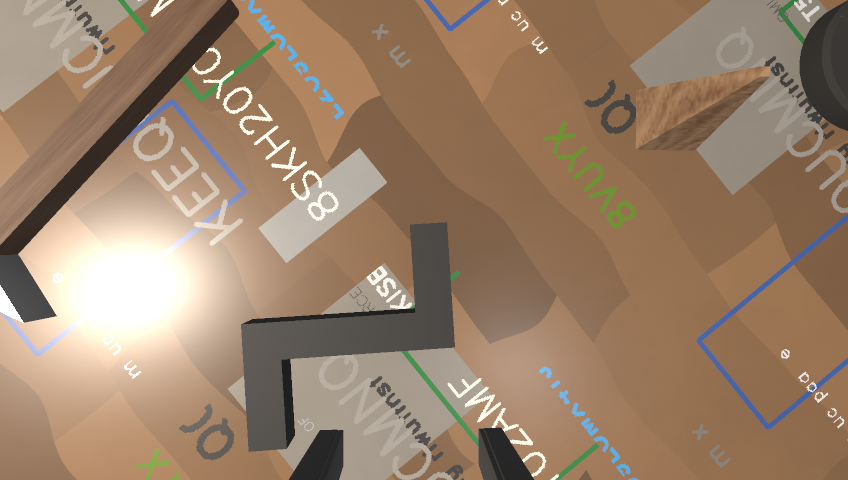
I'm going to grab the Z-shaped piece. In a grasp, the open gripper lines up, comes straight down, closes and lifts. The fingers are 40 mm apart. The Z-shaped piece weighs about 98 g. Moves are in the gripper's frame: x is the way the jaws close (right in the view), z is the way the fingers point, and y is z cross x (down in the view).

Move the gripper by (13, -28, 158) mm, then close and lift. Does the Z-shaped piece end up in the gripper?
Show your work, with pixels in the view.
Open fingertips: (400, 295) and (463, 295)
Their height above the table: 7 mm
Way in: clear.
The fingers overlap it by 13 mm from their tips.
Width at the pads: 23 mm
Once gripped, the pads press on it head-on.
Weight: about 98 g
Center of mass: (350, 332), 56 mm horizontally from the middle of where it's gripped
The pads can hold that.
Answer: Yes

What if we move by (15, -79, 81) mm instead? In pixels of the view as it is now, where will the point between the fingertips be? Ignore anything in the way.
(443, 204)

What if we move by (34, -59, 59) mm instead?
(490, 247)
